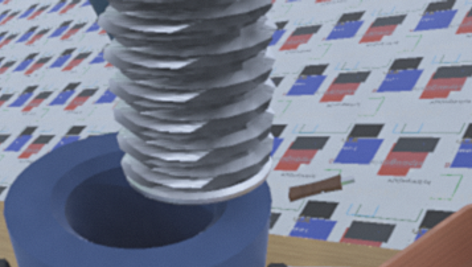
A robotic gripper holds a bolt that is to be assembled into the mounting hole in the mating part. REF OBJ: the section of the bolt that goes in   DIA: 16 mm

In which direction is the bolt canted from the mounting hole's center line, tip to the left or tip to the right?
right
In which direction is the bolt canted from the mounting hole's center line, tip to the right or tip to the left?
right
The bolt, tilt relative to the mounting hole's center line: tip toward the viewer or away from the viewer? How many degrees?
4° toward
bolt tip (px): (198, 169)
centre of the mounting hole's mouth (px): (140, 193)
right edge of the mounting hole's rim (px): (216, 191)
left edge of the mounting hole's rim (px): (62, 195)
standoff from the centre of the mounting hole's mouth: 0.003 m
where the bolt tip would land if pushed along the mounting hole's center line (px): (198, 193)
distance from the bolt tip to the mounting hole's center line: 0.006 m
